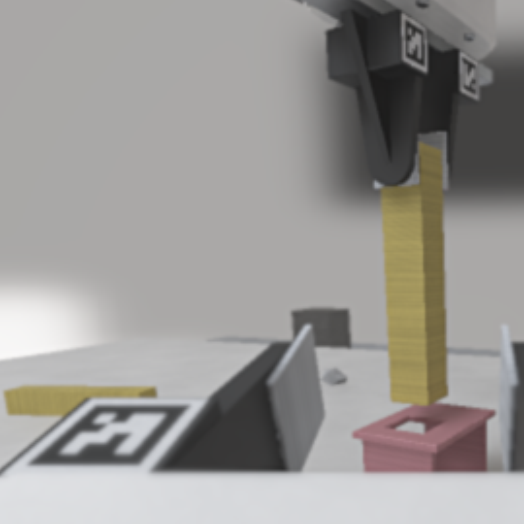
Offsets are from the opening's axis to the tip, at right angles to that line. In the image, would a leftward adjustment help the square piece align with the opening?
Yes
